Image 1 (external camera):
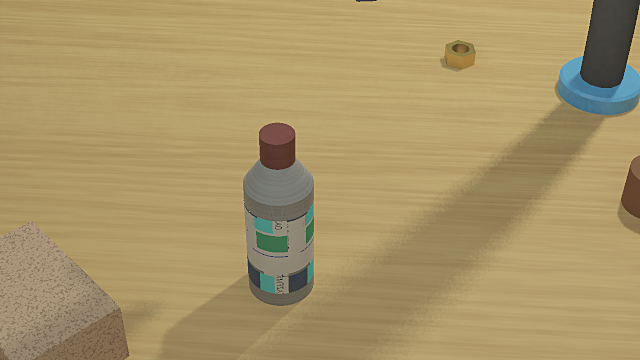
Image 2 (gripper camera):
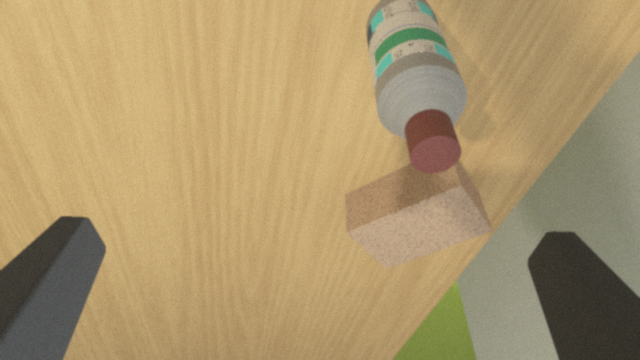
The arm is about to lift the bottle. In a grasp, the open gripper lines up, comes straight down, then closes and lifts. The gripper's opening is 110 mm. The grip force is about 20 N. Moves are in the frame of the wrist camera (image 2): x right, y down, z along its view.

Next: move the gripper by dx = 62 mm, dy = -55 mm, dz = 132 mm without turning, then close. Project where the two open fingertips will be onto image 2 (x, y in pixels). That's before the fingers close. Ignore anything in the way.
(330, 107) and (520, 113)

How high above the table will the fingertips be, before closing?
138 mm

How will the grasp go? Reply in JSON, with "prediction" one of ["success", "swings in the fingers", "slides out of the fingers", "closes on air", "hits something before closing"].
{"prediction": "success"}

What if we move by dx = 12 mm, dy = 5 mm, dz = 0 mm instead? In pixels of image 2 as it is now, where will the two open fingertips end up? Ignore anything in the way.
(147, 251) and (585, 264)

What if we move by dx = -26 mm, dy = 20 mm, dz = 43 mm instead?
(93, 271) and (400, 281)

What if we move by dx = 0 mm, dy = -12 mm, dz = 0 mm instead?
(98, 184) and (536, 197)

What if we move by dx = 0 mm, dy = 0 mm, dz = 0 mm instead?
(98, 231) and (536, 244)

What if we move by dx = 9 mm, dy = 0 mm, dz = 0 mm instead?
(135, 232) and (573, 246)
